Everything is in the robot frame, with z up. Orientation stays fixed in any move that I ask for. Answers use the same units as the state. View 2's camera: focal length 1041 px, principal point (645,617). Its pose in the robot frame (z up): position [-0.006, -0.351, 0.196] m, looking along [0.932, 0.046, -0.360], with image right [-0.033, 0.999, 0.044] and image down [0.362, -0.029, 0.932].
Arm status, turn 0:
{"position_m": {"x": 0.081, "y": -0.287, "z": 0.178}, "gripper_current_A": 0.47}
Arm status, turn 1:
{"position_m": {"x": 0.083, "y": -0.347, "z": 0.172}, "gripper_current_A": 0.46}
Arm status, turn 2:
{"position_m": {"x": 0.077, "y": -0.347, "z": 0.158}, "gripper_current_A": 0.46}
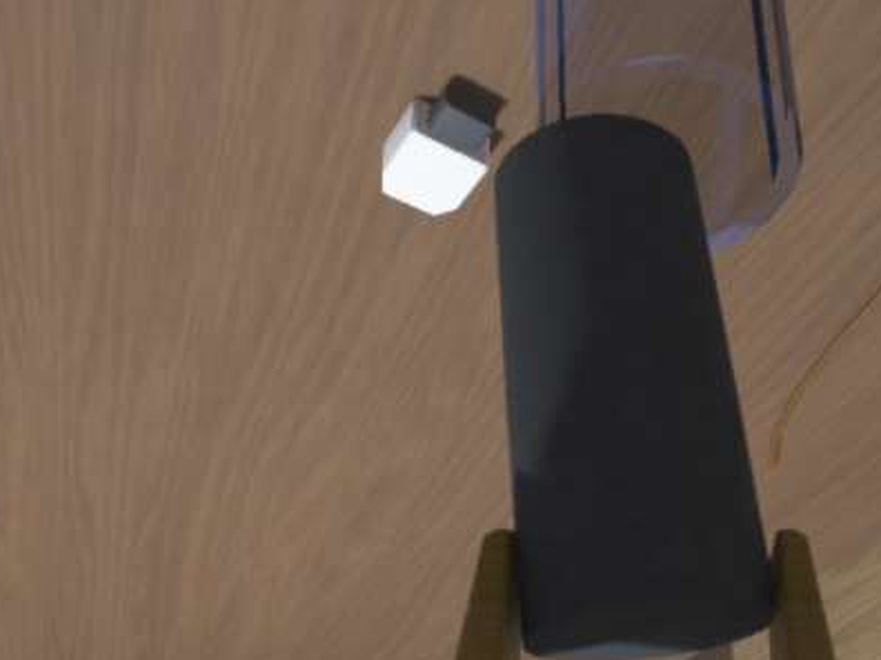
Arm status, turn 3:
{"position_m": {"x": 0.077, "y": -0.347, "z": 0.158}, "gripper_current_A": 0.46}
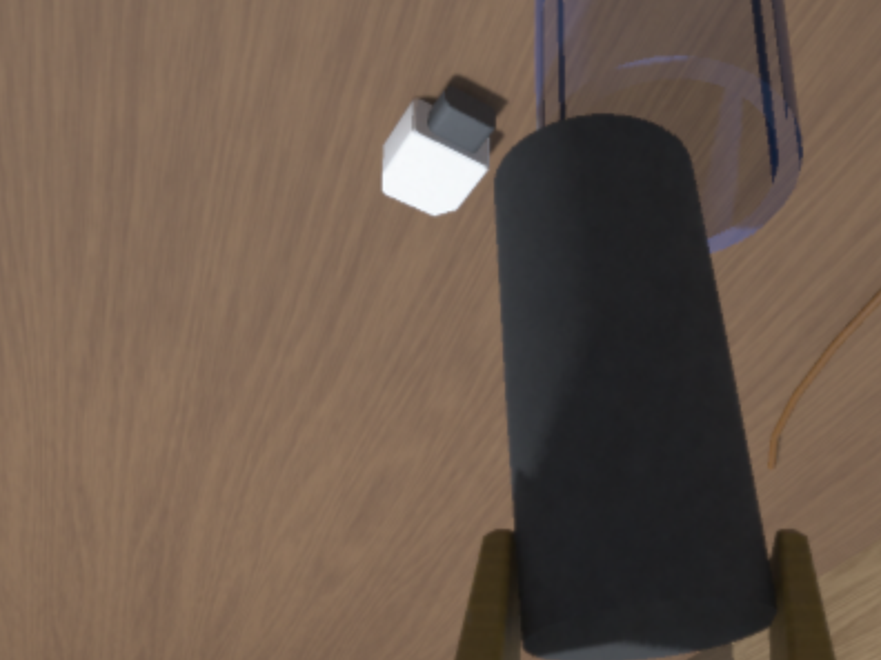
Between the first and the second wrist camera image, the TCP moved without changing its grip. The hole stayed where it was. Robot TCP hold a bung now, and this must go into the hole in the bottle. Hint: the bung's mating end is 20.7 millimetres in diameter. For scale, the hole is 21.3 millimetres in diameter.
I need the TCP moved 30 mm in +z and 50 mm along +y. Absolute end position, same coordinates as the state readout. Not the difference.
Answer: {"x": 0.077, "y": -0.297, "z": 0.188}
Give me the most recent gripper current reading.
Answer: 0.46 A
